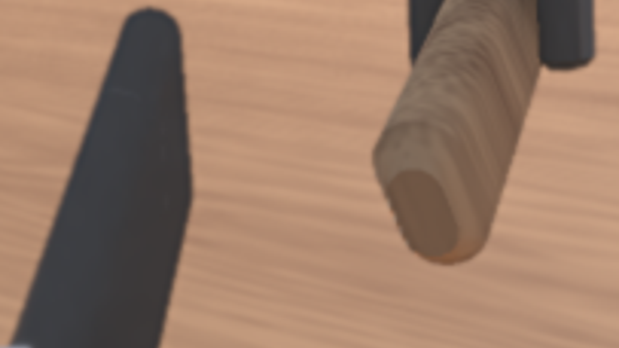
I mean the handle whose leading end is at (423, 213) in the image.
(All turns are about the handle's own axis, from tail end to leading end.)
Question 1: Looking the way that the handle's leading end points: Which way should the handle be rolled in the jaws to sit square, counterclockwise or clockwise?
counterclockwise

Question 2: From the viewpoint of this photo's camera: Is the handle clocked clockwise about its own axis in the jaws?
no
